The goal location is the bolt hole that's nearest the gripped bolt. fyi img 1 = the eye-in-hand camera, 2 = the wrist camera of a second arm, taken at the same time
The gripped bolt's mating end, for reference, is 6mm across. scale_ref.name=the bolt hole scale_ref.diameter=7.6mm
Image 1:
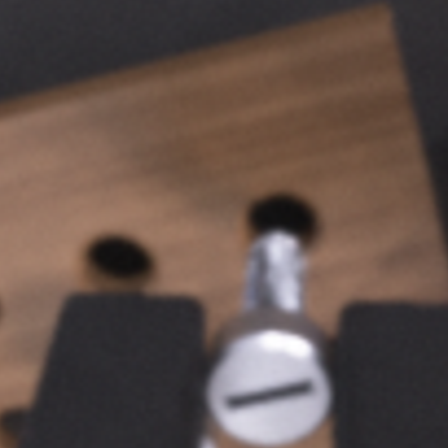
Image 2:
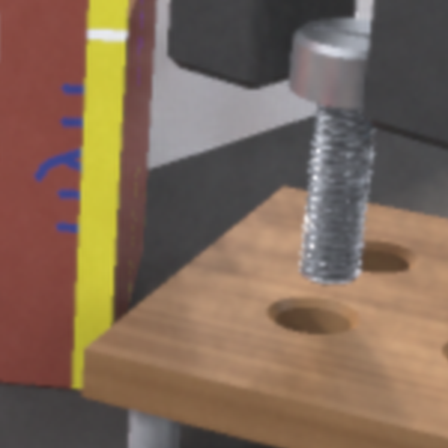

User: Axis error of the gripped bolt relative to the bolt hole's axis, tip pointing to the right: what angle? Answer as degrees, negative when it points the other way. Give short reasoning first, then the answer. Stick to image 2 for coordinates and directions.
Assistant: Tip at [328, 274]
20 mm back along its center line: [350, 79]
If it were straight, that would be at [348, 78]
The difference has a component of 2.5 px to the right
At about 10.79 px/mm, that's 2.5 / 10.79 = 0.2 mm
Its tail end leans asin(0.2 / 20) = 1° that way, so its tip points to the left
So: -1
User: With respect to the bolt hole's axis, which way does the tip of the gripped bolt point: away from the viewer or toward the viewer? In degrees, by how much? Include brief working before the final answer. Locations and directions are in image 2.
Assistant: Tip at [328, 274]
20 mm back along its center line: [350, 79]
If it were straight, that would be at [348, 78]
The difference has a component of 0.5 px toward the viewer
At about 3.18 px/mm, that's 0.5 / 3.18 = 0.2 mm
Its tail end leans asin(0.2 / 20) = 1° that way, so its tip points away from the viewer
So: Away, 1°
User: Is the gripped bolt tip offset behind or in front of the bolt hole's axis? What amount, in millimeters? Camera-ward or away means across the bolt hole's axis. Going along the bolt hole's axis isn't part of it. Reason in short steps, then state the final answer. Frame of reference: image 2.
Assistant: Image 2: tip at [328, 274], bolt hole at [313, 315]
Image 1: tip at [276, 261], bolt hole at [280, 230]
Let g be the gap along the axis, d the offset away from image 2's camera, and s the offset to the right in image 2
s ≈ 1.1 mm
In image 2 it looks 4.1 mm out along the axis: 0.92 g + 0.4 d = 4.1
In image 1 it looks -0.3 mm across the axis (right is positive): 0.58 d - 0.82 s = -0.3
Solving: g = 4.0 mm, d = 1.0 mm
So: Behind, 1.0 mm
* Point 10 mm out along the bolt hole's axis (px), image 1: [279, 277]
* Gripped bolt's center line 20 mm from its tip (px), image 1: [270, 367]
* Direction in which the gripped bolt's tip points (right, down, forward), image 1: [0.00, -0.54, 0.84]
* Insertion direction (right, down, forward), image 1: [-0.02, -0.54, 0.84]
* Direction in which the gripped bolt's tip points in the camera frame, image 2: [-0.02, 0.90, 0.45]
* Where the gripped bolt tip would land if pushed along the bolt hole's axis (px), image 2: [324, 312]
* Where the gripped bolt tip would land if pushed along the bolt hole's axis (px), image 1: [277, 242]
